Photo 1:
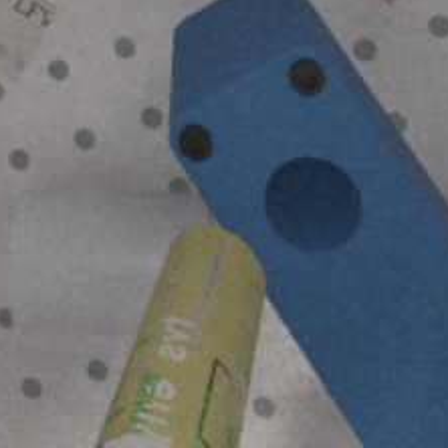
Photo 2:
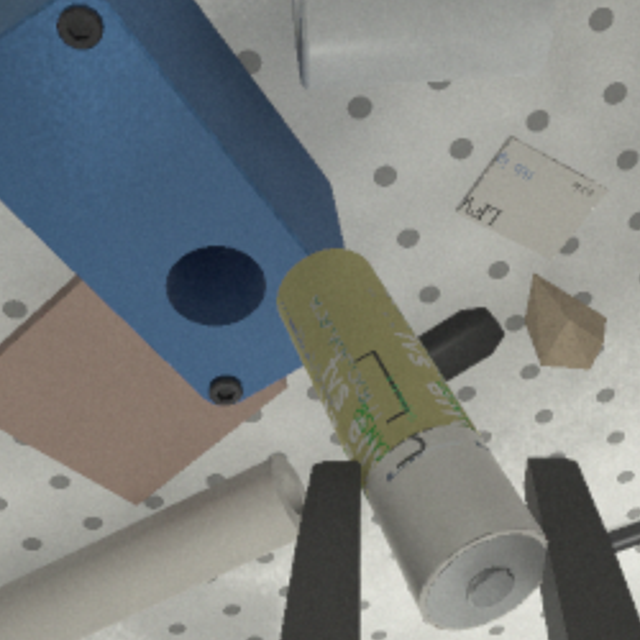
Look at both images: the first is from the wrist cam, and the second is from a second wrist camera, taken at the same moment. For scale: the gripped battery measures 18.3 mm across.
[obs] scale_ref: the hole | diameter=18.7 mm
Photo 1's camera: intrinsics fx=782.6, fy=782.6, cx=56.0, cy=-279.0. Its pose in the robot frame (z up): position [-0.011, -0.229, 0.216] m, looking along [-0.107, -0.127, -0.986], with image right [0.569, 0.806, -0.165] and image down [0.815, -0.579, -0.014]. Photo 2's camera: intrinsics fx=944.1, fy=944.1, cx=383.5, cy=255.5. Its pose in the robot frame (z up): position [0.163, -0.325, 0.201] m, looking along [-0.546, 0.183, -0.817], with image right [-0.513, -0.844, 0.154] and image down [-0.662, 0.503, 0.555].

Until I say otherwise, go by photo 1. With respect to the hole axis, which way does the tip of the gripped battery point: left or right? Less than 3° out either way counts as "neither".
Right
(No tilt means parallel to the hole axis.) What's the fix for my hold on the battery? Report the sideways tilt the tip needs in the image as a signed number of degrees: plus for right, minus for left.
-12°
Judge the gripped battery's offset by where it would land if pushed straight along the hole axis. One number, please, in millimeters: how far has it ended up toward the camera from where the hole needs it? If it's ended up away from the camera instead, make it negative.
-4.4 mm
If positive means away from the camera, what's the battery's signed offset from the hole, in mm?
+4.4 mm
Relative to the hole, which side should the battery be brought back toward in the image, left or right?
Right
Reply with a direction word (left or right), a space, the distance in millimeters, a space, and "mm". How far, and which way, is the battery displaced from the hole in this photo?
left 20.2 mm
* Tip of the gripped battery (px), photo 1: (215, 274)
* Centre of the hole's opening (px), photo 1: (312, 204)
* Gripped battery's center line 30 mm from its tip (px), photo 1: (179, 406)
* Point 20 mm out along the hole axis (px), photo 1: (330, 273)
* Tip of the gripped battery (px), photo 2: (326, 291)
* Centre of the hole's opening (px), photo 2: (216, 287)
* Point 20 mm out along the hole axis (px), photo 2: (217, 355)
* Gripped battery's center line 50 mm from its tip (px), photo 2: (439, 495)
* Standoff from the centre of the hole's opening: 12.6 mm
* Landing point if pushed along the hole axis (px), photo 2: (319, 251)
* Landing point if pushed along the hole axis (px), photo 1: (212, 231)
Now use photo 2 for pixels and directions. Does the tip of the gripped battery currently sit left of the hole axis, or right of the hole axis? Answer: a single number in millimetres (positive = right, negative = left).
19.8
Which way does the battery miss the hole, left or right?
right
